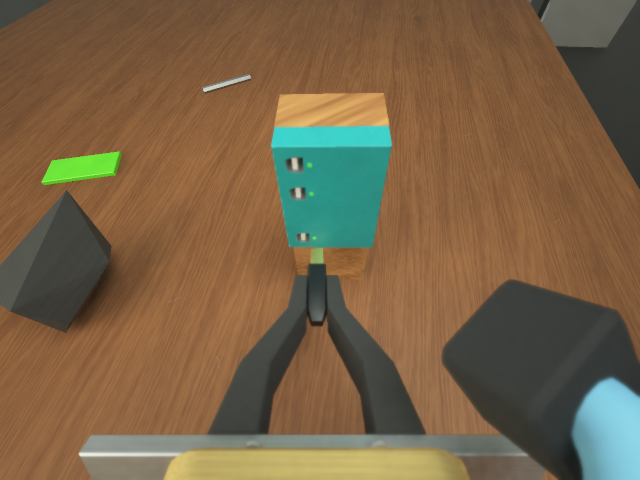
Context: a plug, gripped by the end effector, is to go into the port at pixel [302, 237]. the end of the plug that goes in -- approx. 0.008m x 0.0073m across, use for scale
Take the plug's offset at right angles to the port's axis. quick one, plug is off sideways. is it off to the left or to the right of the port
to the right
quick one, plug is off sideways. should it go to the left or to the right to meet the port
to the left
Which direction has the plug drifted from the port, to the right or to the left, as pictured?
It has drifted to the right.
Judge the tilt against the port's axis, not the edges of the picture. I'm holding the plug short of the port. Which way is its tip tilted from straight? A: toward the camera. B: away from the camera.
B
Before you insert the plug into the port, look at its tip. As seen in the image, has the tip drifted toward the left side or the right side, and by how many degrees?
The left side, 2 degrees
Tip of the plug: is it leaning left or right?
Left.
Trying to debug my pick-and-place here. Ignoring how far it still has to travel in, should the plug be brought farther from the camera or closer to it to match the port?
Closer
